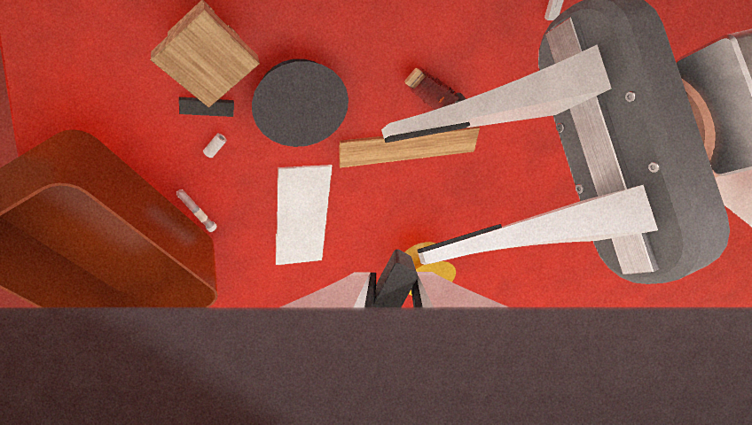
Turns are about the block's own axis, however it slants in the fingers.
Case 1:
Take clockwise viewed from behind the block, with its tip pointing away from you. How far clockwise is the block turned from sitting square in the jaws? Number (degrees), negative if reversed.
29
